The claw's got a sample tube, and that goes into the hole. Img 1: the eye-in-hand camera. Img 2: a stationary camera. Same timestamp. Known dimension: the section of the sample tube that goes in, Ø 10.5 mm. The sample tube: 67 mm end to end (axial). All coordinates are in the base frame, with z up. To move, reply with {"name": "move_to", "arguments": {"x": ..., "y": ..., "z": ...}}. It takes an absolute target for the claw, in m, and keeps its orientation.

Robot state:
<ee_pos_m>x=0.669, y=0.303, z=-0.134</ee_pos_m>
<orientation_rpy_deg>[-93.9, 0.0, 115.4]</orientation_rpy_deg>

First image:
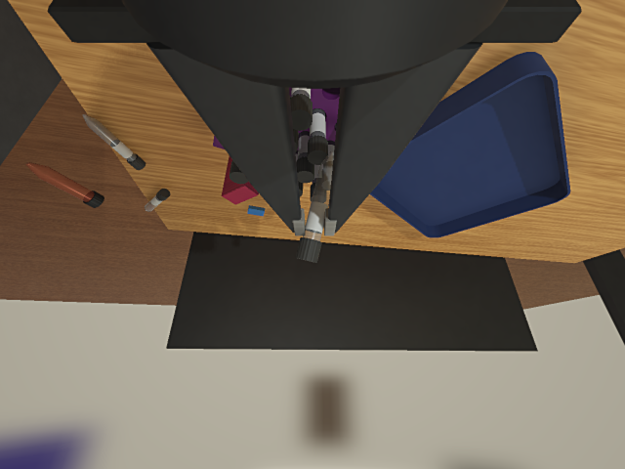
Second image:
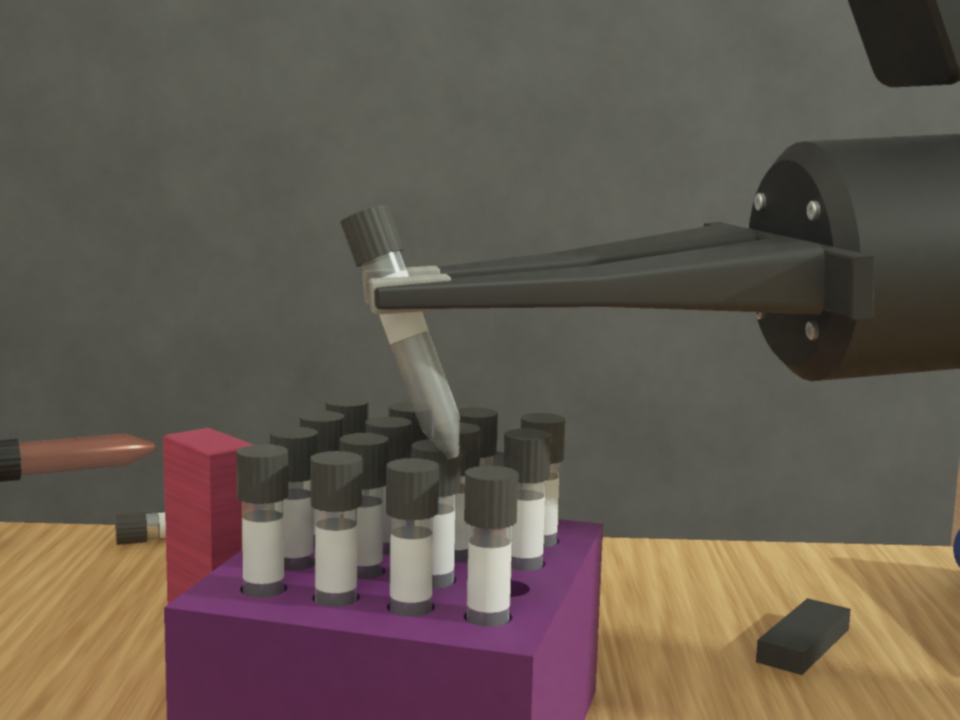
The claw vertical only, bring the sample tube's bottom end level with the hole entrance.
{"name": "move_to", "arguments": {"x": 0.669, "y": 0.303, "z": -0.170}}
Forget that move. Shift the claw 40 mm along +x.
{"name": "move_to", "arguments": {"x": 0.709, "y": 0.303, "z": -0.134}}
